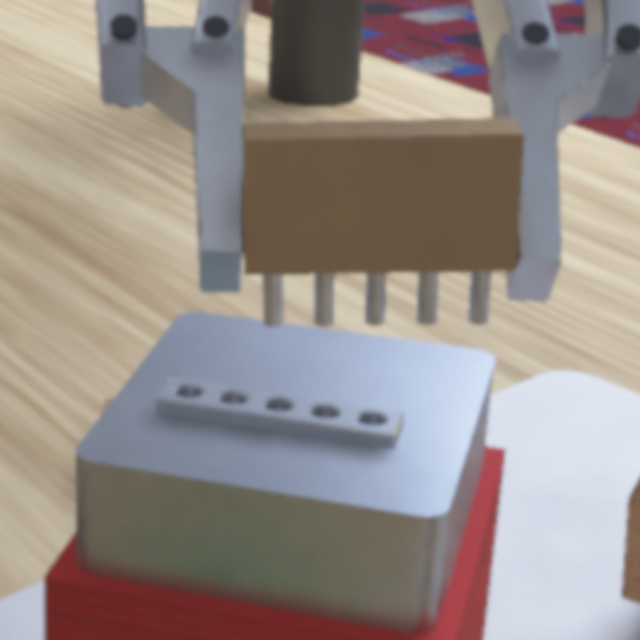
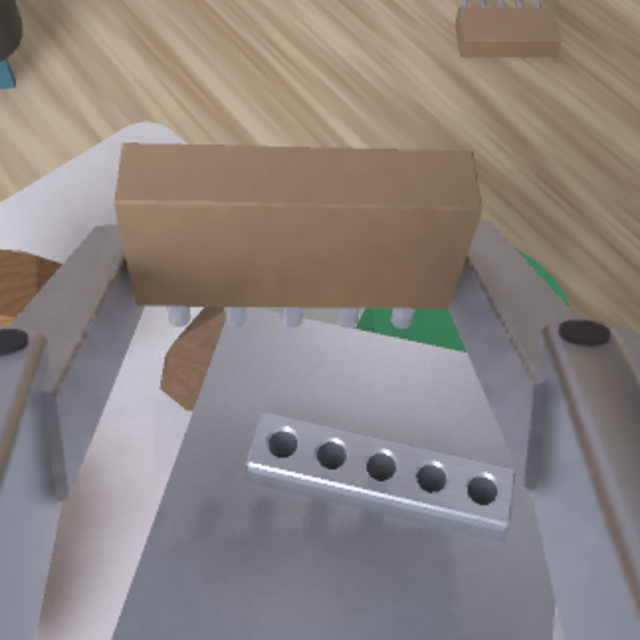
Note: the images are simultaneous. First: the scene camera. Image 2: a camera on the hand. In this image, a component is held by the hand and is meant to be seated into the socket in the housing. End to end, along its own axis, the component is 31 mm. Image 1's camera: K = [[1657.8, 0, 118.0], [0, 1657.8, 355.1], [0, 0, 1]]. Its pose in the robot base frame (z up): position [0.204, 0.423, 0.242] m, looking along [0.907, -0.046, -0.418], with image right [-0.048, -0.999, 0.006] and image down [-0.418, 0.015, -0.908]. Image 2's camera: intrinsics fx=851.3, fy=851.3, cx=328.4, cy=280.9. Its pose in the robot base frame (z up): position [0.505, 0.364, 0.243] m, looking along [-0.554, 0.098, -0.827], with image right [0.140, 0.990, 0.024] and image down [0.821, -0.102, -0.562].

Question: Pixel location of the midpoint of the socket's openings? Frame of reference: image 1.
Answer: (278, 404)
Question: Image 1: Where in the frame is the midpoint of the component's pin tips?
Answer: (375, 322)
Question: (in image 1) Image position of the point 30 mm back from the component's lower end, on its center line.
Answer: (380, 137)
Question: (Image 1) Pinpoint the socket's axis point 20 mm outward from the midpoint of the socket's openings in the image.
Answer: (284, 295)
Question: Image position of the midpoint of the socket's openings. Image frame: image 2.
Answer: (381, 465)
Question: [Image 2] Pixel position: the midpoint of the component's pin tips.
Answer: (291, 318)
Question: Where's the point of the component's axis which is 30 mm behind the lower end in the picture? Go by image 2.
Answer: (300, 182)
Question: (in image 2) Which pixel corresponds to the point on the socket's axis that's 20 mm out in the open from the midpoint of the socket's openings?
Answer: (392, 410)
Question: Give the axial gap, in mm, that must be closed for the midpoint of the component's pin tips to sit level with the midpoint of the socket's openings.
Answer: 21.7 mm
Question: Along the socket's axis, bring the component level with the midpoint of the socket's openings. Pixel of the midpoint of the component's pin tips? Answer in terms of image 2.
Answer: (293, 387)
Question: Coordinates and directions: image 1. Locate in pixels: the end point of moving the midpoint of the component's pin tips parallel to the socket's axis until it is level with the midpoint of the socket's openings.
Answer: (365, 444)
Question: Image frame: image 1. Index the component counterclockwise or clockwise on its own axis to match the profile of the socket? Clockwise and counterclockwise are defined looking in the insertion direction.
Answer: clockwise
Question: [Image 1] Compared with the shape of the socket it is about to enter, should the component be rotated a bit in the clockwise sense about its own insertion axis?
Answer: Yes
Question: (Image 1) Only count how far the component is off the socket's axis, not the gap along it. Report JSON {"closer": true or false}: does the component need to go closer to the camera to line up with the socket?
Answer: {"closer": false}
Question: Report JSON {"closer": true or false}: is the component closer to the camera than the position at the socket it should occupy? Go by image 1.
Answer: {"closer": true}
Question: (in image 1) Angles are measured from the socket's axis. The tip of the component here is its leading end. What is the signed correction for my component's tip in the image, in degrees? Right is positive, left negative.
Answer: -3°
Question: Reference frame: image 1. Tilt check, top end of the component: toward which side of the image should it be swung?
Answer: Right
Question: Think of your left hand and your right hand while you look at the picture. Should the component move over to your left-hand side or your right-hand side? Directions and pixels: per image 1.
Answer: It should move over to the left-hand side.
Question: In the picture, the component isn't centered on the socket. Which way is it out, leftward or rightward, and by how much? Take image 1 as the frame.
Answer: Rightward, 14.8 mm
